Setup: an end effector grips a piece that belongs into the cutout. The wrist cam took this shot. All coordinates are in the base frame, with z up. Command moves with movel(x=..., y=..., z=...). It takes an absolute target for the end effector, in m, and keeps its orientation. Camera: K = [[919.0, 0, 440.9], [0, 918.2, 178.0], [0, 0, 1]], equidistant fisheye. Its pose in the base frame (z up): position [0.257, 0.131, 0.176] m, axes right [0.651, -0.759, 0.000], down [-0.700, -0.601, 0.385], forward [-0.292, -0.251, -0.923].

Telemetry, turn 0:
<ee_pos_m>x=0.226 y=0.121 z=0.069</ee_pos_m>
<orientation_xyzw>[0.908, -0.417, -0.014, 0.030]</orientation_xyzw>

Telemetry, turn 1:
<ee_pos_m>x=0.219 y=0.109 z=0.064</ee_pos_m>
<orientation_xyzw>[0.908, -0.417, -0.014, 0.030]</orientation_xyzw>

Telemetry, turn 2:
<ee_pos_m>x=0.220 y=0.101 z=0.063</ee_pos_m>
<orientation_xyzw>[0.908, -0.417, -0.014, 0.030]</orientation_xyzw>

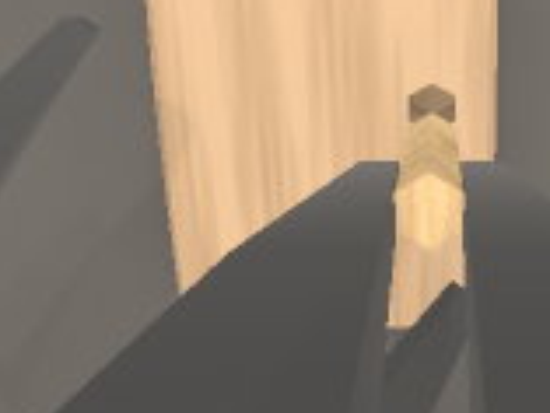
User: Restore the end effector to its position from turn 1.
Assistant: movel(x=0.219, y=0.109, z=0.064)
